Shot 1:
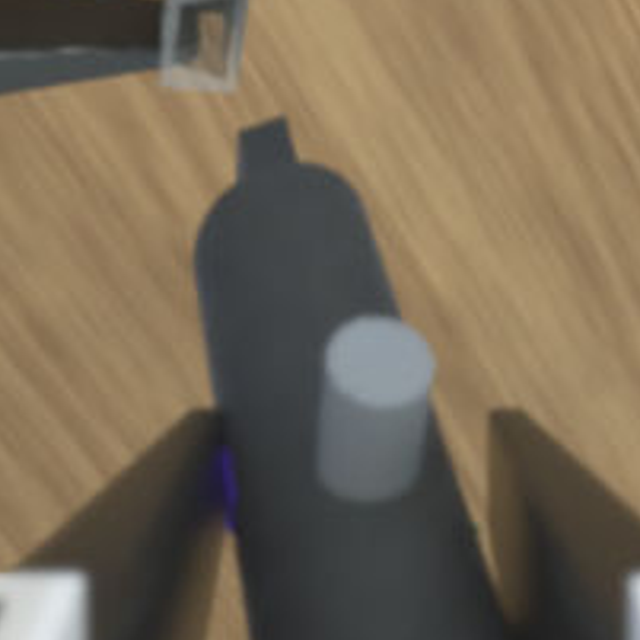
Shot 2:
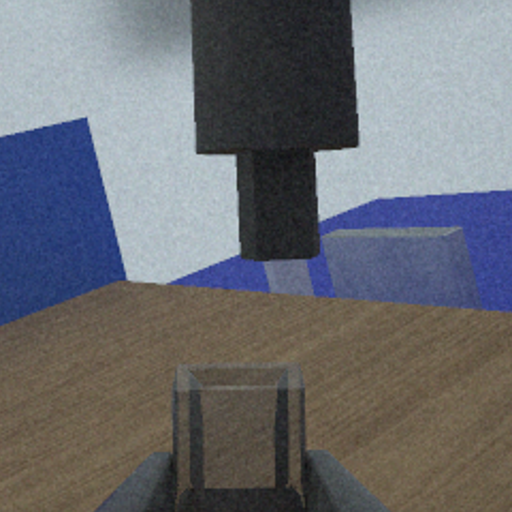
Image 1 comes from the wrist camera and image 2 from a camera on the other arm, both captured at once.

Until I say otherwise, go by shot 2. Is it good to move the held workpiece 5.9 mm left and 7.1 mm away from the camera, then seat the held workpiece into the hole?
Not yet. That move goes the wrong way. Swing the held workpiece's tail end 7° toward the camera, pivoting on its tip. Twist it 5° clockwise, as seen from its tail end. Shift the held workpiece 5.9 mm left and 7.1 mm toward the camera. Then guide it straight in.
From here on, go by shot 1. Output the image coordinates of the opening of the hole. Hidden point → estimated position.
x=203, y=37
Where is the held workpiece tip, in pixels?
x=259, y=154
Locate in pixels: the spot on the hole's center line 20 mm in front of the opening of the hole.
x=202, y=151
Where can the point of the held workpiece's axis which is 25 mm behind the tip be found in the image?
x=302, y=330
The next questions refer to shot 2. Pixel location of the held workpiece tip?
x=283, y=258
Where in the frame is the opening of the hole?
x=238, y=375
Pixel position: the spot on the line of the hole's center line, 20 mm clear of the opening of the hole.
x=236, y=212
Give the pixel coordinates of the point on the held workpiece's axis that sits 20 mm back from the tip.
x=275, y=108
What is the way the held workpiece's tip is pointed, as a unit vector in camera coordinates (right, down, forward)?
[0.04, 0.99, -0.13]
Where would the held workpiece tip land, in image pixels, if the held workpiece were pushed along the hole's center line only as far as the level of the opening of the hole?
x=284, y=356
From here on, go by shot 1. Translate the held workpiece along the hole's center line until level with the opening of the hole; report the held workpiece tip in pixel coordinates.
x=255, y=82
